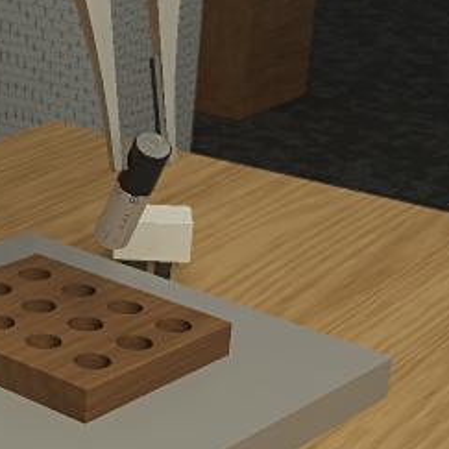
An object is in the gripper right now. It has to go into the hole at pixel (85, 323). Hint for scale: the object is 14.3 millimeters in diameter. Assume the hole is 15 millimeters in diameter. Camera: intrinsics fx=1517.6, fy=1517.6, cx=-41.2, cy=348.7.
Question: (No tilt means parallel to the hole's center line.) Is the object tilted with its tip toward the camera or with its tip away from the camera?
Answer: It's tilted 26° with its tip away from the camera.

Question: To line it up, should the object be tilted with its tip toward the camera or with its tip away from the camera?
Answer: Tilt it 26° with its tip toward the camera.

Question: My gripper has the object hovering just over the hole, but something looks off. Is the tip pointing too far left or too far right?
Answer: Too far left.

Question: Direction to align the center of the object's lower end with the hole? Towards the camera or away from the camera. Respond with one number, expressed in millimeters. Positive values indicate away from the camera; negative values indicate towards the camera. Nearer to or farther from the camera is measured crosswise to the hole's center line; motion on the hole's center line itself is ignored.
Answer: 16.2

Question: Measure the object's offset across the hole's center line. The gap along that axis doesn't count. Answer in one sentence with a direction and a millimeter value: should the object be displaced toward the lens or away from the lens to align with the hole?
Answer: It should be displaced 16.2 mm away from the lens.

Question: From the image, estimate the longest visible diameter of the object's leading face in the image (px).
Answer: 37

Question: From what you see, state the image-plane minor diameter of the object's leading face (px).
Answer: 26

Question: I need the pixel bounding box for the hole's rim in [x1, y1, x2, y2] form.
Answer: [66, 316, 103, 331]

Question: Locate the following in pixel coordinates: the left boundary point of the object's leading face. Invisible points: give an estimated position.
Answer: [93, 232]

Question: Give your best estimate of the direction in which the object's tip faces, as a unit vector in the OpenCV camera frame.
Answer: [-0.23, 0.60, 0.77]

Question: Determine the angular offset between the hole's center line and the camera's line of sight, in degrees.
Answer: 67

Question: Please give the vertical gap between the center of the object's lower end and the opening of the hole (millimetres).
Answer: 44.4

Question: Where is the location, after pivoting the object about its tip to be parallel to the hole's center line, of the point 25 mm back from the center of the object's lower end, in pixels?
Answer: [115, 174]

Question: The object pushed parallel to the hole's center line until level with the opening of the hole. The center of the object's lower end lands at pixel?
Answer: [104, 341]
